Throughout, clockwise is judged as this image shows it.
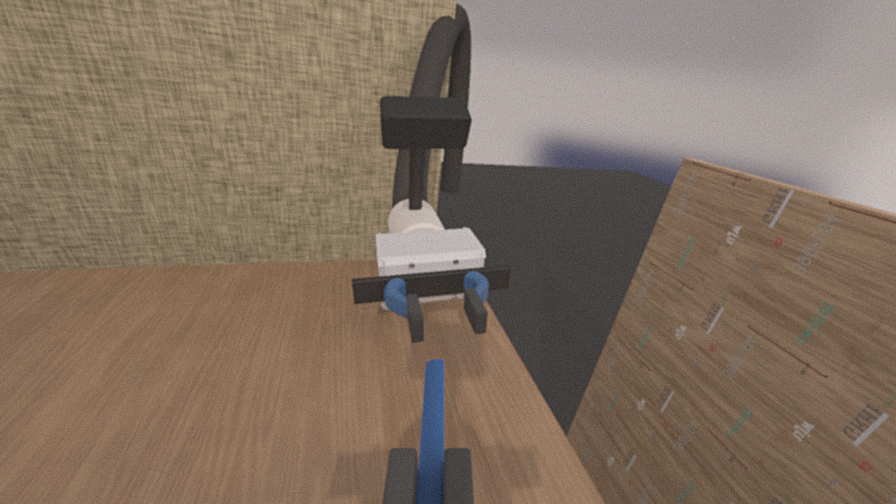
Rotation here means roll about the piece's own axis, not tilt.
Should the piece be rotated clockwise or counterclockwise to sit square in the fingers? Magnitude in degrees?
19 degrees clockwise
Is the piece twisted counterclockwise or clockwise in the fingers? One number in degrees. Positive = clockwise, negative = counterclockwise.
-19
